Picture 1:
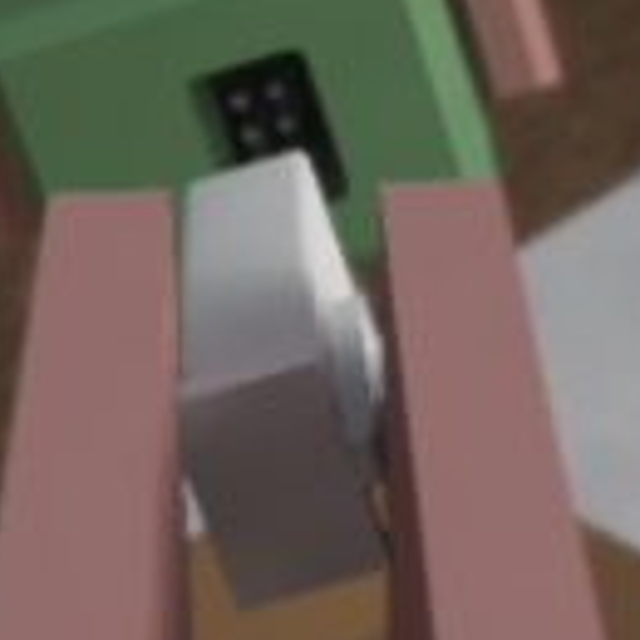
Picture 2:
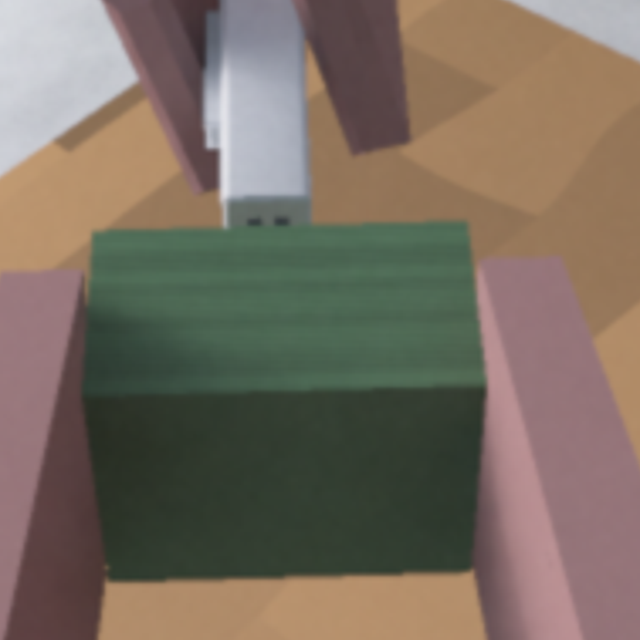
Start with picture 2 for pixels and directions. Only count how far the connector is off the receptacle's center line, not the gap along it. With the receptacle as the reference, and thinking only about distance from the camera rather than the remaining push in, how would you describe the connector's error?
Further from the camera than the target

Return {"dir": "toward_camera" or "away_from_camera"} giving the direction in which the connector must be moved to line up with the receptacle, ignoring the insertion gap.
{"dir": "toward_camera"}

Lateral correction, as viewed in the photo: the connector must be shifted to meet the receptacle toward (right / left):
Left
